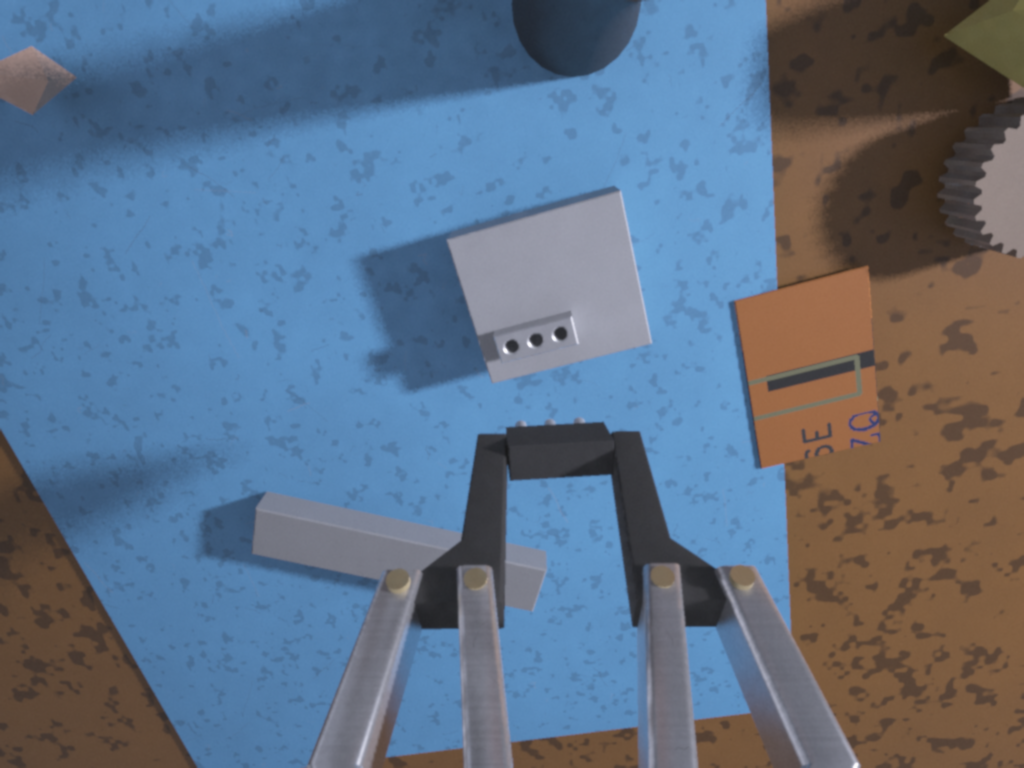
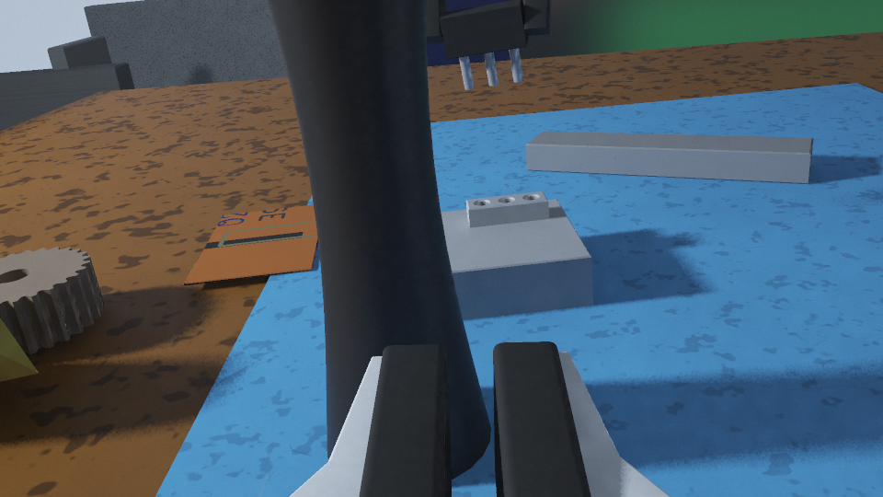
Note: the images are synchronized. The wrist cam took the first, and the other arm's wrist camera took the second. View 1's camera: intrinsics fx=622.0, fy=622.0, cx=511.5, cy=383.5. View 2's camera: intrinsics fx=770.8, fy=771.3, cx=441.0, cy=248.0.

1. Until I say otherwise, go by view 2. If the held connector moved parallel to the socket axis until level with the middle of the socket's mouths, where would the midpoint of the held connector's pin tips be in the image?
(501,187)
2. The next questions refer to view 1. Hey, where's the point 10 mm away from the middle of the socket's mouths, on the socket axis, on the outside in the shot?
(536,351)
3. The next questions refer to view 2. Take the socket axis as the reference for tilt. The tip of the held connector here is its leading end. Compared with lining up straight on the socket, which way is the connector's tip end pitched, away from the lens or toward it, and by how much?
Away from the lens, 4°
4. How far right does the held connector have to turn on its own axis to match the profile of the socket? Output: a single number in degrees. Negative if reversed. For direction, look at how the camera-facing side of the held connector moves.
14
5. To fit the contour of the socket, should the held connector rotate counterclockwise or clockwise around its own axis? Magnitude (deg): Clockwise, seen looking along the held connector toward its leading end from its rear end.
counterclockwise, 14°
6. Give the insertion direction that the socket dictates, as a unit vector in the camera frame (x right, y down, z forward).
[0.10, 0.92, 0.39]
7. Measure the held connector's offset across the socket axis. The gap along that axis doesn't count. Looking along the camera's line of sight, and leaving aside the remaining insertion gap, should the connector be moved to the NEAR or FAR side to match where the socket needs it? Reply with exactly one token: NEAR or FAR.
NEAR
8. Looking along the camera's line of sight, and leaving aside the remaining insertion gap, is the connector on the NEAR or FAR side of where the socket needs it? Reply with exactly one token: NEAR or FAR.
FAR
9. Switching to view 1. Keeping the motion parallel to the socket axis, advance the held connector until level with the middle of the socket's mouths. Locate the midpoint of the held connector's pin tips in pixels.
(546,376)
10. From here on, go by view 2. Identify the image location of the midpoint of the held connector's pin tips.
(493,84)
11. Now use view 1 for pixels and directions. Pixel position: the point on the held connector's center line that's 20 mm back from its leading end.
(559,454)
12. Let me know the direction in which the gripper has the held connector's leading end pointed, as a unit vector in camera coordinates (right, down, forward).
[-0.06, -0.30, 0.95]
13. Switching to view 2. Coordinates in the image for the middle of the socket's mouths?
(506,199)
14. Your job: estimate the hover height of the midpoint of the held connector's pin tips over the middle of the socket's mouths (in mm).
34.8 mm
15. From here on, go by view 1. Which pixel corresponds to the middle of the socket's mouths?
(536,340)
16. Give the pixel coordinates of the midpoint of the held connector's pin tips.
(549,424)
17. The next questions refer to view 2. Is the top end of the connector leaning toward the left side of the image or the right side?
Left side
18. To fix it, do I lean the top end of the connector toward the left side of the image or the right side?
Right side
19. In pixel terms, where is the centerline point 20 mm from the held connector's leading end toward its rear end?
(483,21)
